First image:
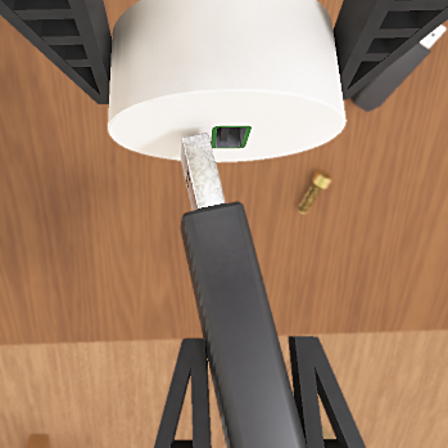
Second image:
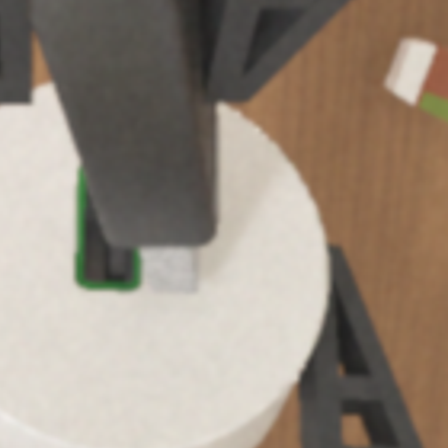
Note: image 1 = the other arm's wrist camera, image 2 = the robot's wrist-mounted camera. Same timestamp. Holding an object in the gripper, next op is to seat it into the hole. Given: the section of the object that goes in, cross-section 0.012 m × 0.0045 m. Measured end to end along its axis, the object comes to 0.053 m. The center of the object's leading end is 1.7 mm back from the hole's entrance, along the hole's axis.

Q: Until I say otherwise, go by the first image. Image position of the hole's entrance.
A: [229, 137]
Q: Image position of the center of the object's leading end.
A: [193, 144]
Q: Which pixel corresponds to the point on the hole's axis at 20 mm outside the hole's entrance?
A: [235, 255]
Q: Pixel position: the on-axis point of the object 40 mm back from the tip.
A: [254, 406]
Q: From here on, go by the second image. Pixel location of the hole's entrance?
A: [108, 224]
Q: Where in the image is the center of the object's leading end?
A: [177, 236]
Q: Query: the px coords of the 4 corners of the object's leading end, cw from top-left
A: [156, 181], [201, 181], [199, 294], [151, 294]
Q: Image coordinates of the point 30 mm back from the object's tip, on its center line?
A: [137, 70]
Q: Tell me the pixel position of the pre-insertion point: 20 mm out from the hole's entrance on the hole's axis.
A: [122, 122]
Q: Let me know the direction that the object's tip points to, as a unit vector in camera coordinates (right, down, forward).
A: [0.22, 0.54, 0.81]
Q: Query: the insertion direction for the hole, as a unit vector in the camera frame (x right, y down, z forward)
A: [0.01, 0.55, 0.84]
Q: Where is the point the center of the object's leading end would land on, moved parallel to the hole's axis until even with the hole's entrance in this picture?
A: [175, 244]
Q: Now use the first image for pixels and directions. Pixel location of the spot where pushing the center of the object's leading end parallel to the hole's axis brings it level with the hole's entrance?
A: [193, 135]
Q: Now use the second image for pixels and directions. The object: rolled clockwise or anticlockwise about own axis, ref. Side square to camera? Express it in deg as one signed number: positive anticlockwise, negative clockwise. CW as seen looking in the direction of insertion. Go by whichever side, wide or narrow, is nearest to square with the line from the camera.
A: -14
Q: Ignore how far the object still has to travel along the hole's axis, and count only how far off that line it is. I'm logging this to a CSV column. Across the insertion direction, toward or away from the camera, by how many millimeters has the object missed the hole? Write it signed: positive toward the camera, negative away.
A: 1
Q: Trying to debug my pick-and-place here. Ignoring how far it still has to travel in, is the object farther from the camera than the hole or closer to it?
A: Closer
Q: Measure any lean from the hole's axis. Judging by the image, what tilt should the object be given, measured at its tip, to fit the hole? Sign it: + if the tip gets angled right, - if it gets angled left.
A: -12°
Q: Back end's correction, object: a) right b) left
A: a
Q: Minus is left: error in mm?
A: 7 mm
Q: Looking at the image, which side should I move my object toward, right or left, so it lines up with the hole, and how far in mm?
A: Left, 7 mm
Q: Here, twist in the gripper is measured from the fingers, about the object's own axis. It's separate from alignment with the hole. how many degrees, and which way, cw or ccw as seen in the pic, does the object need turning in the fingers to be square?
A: 6° ccw
